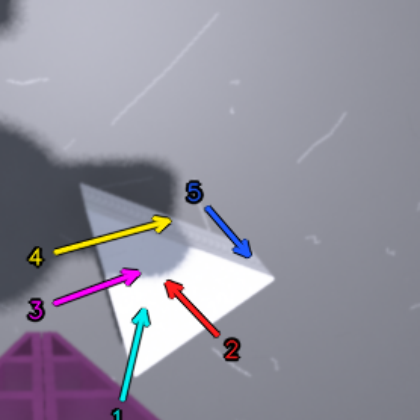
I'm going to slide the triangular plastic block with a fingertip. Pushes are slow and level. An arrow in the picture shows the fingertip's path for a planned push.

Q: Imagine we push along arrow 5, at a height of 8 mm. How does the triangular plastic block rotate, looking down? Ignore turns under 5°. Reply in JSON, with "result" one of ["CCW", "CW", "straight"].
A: {"result": "CW"}
